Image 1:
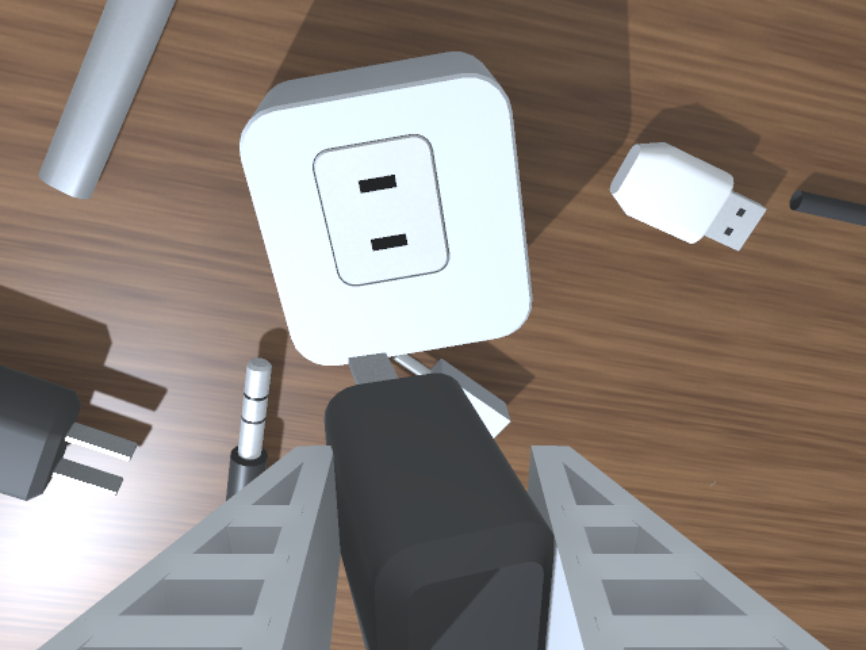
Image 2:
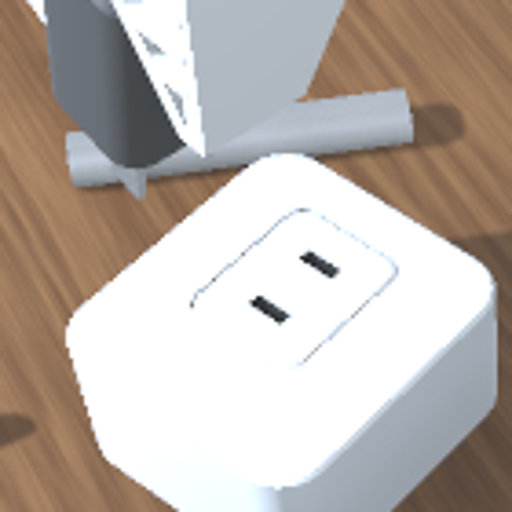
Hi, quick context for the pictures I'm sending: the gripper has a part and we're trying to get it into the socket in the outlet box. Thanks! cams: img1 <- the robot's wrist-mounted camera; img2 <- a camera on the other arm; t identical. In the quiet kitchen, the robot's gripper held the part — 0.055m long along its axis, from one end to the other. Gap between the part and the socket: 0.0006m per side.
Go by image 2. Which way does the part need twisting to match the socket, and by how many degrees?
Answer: Counterclockwise, 9.0°

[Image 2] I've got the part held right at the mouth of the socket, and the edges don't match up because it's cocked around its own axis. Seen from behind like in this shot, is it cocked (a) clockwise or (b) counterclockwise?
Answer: a

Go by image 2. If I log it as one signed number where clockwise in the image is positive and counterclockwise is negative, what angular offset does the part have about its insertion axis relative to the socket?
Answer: 9.0°

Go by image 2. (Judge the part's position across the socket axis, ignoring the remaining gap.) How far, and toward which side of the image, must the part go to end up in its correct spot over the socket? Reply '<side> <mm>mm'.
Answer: right 17mm

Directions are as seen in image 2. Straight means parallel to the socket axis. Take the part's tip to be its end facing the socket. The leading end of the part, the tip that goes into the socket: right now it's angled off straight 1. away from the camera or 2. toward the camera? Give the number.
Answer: 1

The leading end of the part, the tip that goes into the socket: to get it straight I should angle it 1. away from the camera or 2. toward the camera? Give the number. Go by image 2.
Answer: 2

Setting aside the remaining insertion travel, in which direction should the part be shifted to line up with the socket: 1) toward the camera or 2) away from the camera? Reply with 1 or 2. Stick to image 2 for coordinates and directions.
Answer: 2

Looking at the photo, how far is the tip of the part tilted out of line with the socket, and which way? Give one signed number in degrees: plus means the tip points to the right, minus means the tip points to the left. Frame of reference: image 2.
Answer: -6.9°

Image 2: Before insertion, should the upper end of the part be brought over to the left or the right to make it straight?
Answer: left

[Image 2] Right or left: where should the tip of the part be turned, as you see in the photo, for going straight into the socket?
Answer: right
